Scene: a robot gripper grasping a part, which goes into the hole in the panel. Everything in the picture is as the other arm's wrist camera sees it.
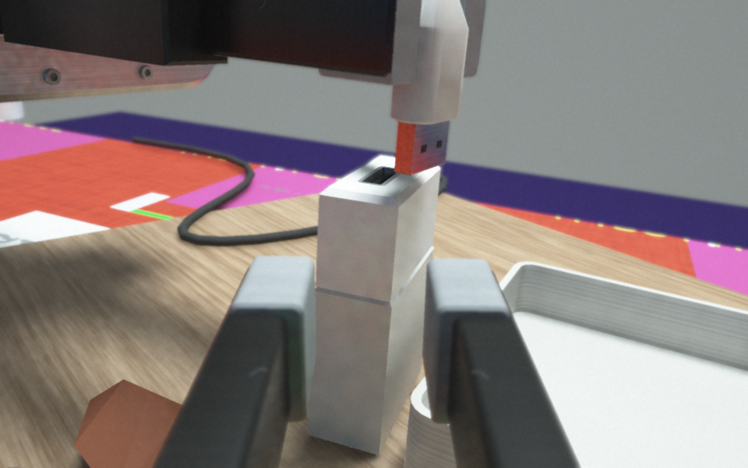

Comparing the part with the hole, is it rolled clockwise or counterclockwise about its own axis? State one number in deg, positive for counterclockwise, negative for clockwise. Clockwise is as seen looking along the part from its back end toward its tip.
-14
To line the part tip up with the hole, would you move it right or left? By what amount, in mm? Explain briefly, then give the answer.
Tip at (420, 167), hole at (382, 175)
Gap along the axis ≈ 6.1 mm
Pushed straight in, it lands at (418, 192)
Its miss has a component of 37.3 px right
Scale that way ≈ 4.0 px/mm
Offset = 37.3 / 4.0 = 9.3 mm
Answer: Left, 9.3 mm
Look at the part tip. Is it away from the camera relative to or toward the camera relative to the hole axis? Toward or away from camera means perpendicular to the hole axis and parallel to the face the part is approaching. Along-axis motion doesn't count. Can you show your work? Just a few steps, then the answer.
Tip at (420, 167), hole at (382, 175)
Gap along the axis ≈ 6.1 mm
Pushed straight in, it lands at (418, 192)
Its miss has a component of 14.4 px toward the camera
Scale that way ≈ 1.04 px/mm
Offset = 14.4 / 1.04 = 13.8 mm
Answer: Toward
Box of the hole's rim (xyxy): [361, 167, 401, 184]
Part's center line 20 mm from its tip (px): (428, 80)
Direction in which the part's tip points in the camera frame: [-0.07, 0.94, 0.34]
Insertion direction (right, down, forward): [-0.07, 0.94, 0.34]
